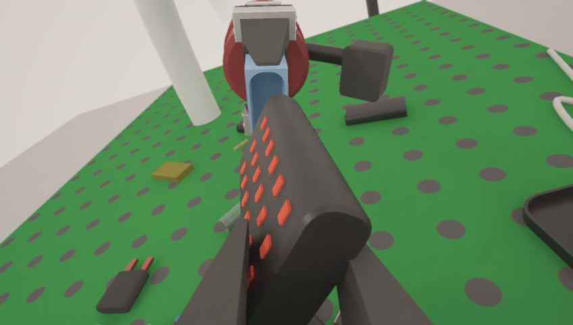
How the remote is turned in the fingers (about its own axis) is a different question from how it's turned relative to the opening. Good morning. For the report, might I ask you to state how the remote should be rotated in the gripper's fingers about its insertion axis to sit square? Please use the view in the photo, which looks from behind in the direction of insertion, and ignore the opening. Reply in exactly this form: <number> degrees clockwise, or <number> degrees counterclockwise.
24.4 degrees counterclockwise
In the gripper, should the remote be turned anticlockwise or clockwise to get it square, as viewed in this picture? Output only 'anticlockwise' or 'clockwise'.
anticlockwise
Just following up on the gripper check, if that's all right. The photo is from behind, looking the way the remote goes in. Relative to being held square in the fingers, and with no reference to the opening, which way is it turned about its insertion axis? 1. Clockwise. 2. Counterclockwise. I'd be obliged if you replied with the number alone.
1
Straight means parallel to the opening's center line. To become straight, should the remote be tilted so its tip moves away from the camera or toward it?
It should be tilted so its tip moves toward the camera.
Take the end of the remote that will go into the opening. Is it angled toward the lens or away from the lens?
Away from the lens
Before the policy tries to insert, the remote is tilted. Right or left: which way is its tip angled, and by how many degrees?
Left, 4.0 degrees
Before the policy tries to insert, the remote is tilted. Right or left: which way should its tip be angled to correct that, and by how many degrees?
Right, 4.0 degrees
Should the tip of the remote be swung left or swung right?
It should be swung right.
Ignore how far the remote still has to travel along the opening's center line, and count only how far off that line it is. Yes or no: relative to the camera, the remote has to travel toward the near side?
Yes
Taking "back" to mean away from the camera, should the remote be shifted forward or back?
forward
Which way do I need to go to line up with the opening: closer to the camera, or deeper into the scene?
Closer to the camera.
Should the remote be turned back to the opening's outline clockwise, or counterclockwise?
counterclockwise
